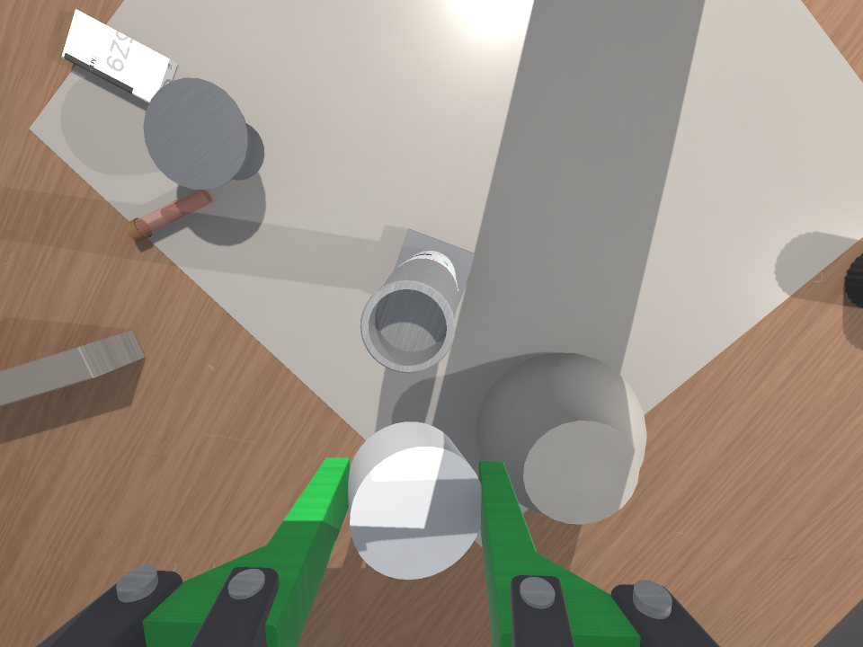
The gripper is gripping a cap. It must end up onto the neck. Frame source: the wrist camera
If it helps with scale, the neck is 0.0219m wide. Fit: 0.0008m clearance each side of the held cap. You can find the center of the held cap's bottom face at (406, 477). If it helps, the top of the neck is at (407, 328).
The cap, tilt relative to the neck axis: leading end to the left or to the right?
left
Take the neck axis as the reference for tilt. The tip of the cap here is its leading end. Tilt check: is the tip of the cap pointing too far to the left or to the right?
left
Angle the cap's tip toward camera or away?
toward
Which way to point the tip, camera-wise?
Toward the camera.
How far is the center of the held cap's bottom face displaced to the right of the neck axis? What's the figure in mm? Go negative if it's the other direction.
8.0
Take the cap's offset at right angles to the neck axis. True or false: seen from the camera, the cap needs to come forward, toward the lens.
True
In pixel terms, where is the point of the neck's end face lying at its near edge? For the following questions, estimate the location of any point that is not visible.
(417, 283)
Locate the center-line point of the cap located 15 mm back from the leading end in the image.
(418, 511)
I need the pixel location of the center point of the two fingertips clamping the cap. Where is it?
(414, 481)
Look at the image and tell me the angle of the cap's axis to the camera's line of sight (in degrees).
27 degrees
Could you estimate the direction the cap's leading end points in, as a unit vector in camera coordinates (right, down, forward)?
[-0.24, -0.07, 0.97]
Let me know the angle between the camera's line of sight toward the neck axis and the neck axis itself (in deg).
14 degrees
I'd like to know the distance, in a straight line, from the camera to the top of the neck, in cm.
9.6 cm
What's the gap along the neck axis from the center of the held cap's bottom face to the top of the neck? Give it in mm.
Unclear when looking along the axis: probably 2 to 13 mm. A look from the side would help.
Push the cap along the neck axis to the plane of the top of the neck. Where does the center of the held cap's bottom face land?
(408, 466)
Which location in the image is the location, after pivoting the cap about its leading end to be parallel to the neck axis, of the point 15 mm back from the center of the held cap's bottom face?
(398, 521)
